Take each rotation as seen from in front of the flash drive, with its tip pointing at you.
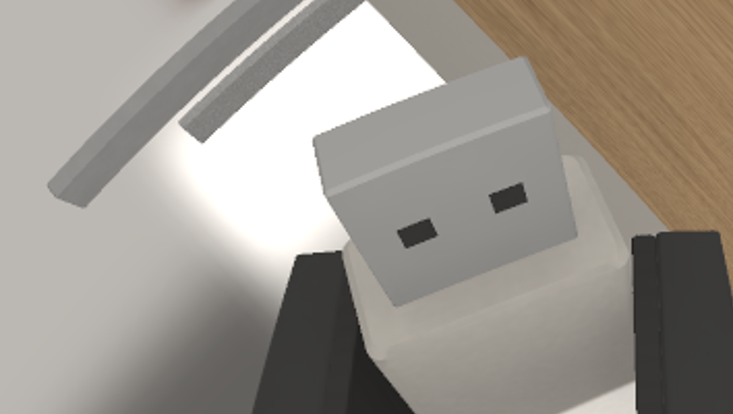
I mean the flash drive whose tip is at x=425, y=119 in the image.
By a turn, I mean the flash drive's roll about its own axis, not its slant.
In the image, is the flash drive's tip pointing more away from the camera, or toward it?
toward
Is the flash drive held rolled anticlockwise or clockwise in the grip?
anticlockwise
